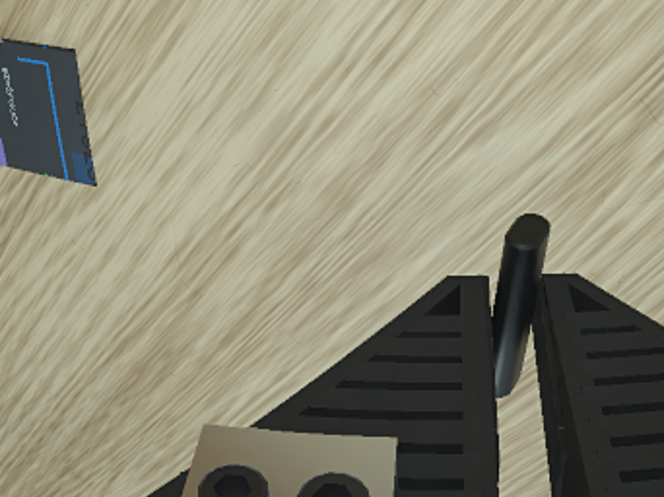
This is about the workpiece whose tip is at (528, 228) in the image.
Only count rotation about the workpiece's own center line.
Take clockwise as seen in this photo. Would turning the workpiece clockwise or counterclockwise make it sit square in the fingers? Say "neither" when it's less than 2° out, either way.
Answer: counterclockwise

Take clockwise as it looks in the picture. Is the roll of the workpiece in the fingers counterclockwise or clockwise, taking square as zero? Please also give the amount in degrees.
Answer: 25° clockwise

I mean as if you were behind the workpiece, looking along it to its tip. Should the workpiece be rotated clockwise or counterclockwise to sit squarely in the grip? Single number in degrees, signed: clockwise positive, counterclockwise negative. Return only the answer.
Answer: 25

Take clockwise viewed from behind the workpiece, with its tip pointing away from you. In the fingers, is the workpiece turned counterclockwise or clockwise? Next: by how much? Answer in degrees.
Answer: 25° counterclockwise
